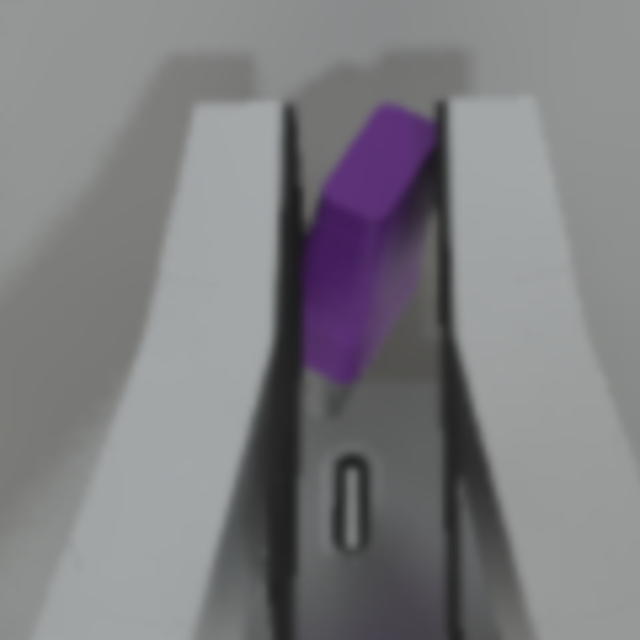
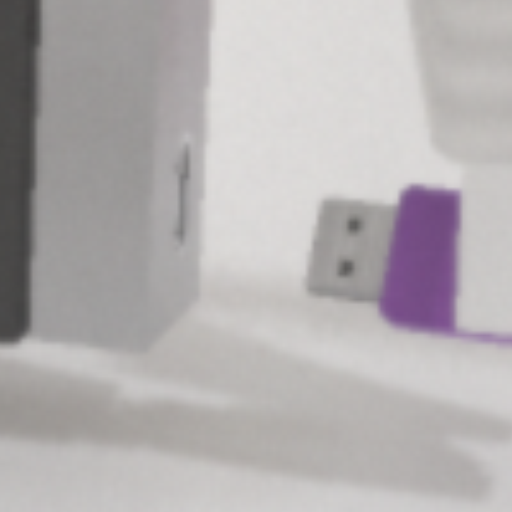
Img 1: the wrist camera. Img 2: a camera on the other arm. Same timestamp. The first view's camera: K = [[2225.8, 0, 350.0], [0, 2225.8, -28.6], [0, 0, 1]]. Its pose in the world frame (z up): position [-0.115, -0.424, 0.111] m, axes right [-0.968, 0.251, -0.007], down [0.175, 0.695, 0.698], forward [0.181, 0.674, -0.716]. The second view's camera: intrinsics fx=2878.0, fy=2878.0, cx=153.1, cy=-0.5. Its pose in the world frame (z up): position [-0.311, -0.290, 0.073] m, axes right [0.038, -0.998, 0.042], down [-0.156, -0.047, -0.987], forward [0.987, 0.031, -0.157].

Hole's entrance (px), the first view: [351, 502]
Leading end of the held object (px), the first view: [342, 377]
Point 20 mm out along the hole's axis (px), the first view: [340, 340]
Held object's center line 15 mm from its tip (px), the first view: [365, 247]
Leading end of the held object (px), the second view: [316, 245]
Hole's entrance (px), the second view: [182, 195]
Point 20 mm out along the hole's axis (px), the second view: [422, 218]
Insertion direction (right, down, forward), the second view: [-0.97, -0.08, 0.24]
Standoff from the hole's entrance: 11 mm
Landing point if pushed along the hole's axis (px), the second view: [182, 231]
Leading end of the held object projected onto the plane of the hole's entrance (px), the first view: [348, 466]
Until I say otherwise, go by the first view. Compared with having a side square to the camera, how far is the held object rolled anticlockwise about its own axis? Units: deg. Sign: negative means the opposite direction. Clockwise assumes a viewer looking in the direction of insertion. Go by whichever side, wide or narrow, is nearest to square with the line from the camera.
-18
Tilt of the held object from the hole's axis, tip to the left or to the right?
Left
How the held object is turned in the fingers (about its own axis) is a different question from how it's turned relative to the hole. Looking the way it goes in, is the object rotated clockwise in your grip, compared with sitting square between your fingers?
Yes
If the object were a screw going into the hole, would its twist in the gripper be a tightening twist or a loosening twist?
It would be a tightening twist of 26 degrees.
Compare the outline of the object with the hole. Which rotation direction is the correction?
Counterclockwise
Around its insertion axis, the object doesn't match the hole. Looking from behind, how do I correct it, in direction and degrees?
Counter-clockwise by 26°
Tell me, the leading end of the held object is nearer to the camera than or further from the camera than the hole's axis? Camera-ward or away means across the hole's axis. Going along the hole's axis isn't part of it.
Further
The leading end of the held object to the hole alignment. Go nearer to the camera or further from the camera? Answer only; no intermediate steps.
Nearer
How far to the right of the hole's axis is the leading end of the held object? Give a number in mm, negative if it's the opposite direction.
0
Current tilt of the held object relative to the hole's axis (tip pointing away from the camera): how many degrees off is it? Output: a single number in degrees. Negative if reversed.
1
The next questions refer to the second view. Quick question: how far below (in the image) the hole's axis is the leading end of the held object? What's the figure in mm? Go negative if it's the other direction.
3
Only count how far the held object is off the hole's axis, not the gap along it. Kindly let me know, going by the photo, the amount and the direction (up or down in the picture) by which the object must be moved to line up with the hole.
Up, 3 mm
